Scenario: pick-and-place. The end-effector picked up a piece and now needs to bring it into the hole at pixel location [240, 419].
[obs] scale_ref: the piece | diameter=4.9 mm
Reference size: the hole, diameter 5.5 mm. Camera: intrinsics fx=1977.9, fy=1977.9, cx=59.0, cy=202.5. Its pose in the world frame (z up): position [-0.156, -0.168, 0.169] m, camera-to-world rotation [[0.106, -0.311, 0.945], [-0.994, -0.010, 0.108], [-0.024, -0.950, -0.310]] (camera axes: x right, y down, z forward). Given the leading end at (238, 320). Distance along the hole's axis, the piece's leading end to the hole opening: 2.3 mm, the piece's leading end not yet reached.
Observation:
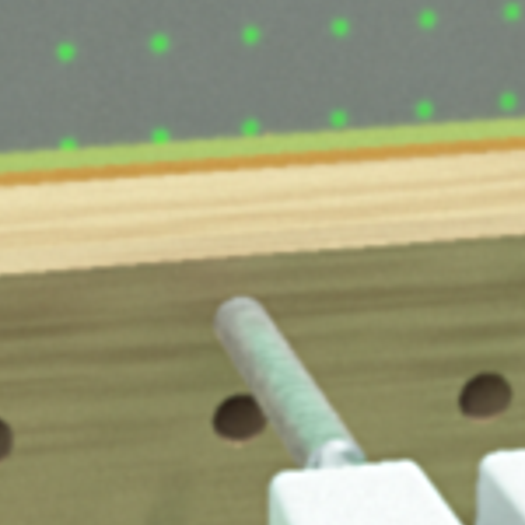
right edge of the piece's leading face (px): (259, 319)
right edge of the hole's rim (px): (267, 417)
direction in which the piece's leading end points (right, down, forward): [-0.15, -0.31, 0.94]
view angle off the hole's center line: 28 degrees
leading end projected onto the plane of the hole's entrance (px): (232, 311)
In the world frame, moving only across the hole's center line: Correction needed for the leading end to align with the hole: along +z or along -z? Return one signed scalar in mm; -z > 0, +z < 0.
11.2
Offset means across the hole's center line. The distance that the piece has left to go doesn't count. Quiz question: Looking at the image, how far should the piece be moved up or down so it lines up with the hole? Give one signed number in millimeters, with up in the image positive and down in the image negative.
-11.1 mm
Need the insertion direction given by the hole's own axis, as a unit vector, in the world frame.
[0.97, 0.26, 0.00]
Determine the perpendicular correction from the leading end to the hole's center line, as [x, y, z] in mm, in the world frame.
[0.2, -0.7, -11.2]
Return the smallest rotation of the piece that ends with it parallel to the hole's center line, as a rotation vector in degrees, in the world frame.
[0, 0, 0]
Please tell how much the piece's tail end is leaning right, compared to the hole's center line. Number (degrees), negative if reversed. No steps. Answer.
0
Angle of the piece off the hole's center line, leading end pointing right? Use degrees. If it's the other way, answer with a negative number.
0
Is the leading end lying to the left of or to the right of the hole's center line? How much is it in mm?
left, 1.0 mm
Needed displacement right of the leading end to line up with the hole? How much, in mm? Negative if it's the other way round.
1.0
